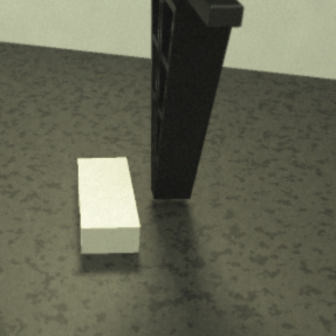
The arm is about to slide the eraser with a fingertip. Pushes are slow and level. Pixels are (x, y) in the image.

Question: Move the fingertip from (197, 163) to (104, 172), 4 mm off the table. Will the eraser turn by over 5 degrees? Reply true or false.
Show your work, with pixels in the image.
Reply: In the image, it goes mostly left.
The center of mass is at (105, 201).
The push's line passes above the center of mass.
Pushing left, above the center of mass, turns it counterclockwise.
Answer: true
